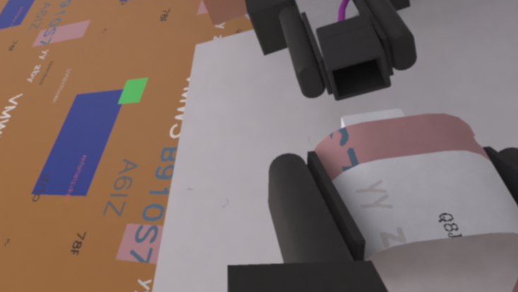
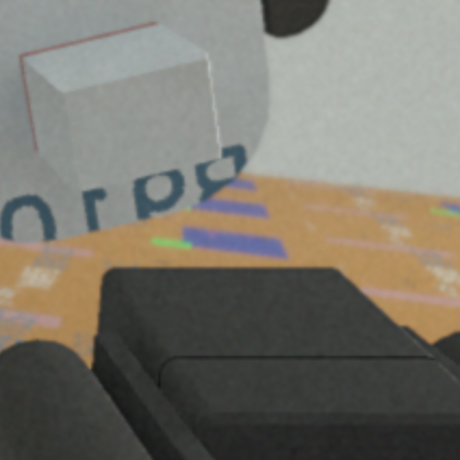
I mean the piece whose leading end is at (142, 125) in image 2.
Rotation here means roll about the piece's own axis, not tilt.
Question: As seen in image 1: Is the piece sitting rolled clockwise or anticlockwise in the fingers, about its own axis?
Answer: anticlockwise
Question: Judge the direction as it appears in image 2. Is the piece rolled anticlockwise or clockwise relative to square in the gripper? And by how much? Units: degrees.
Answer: clockwise, 8 degrees
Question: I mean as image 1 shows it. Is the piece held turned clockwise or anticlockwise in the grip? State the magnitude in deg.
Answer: anticlockwise, 8 degrees
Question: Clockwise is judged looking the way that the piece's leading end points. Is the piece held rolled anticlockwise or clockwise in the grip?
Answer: anticlockwise
